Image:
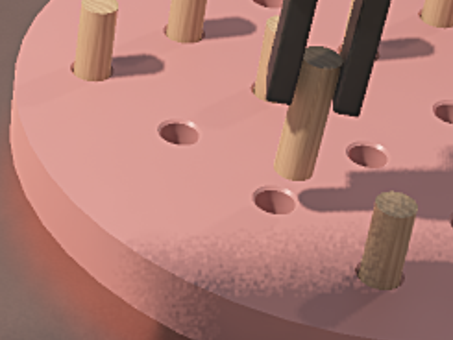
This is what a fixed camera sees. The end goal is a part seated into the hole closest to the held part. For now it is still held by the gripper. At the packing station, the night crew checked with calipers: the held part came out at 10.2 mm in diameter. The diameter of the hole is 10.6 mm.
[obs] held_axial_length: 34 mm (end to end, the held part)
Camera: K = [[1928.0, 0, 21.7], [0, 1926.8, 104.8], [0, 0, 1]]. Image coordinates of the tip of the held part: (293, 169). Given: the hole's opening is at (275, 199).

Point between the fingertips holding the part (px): (312, 92)
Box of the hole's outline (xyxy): [255, 187, 295, 212]
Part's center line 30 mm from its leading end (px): (318, 72)
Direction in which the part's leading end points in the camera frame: [-0.12, 0.81, 0.57]
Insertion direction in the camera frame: [-0.08, 0.82, 0.57]
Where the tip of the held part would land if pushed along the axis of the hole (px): (286, 201)
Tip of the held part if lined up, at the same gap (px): (281, 167)
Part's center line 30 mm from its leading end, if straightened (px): (312, 71)
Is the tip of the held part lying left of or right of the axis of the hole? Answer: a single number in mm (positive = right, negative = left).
+2.9
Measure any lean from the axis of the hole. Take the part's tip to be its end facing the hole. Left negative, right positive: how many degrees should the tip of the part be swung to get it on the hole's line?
2.5°
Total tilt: 2.6°
